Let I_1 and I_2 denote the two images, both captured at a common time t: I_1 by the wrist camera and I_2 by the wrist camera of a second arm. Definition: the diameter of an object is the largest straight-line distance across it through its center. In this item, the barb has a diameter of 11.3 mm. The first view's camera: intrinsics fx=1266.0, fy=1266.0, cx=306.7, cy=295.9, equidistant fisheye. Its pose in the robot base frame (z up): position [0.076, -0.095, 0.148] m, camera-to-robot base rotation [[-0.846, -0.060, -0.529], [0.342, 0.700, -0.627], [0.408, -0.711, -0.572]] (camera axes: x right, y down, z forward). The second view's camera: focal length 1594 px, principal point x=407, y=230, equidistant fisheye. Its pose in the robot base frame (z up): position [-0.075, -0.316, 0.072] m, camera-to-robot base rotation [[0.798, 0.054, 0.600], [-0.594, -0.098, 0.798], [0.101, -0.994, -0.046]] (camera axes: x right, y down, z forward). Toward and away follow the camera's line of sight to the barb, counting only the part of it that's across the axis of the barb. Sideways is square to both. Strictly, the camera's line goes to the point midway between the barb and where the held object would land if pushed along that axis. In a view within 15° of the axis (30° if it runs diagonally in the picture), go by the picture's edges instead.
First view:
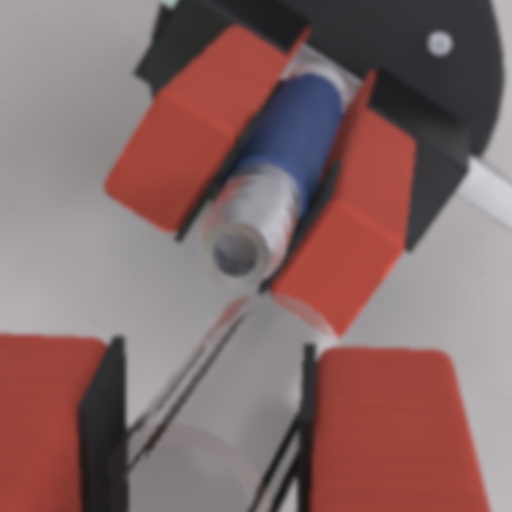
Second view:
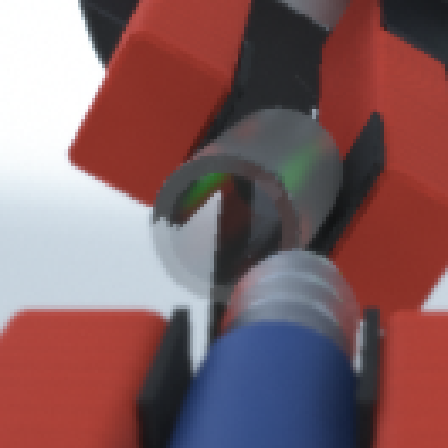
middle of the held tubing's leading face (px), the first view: x=273, y=358
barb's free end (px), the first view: x=235, y=255
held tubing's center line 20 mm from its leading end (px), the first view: x=222, y=441
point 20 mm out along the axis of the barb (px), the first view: x=205, y=315
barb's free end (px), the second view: x=297, y=297
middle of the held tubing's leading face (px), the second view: x=224, y=229
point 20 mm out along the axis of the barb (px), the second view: x=311, y=233
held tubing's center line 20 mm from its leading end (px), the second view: x=260, y=191
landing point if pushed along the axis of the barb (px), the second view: x=199, y=295
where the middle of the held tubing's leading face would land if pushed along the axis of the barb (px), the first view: x=295, y=292
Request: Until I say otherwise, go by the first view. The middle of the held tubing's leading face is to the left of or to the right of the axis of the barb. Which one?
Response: right
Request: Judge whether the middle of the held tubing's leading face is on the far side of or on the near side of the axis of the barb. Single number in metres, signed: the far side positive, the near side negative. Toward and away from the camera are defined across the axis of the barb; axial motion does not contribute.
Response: 0.0015
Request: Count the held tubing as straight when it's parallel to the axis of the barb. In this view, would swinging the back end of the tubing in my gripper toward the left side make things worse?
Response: Yes
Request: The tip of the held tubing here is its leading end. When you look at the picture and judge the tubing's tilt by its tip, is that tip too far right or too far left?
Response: The tip is too far right.
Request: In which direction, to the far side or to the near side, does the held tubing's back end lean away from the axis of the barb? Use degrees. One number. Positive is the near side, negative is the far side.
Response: -3
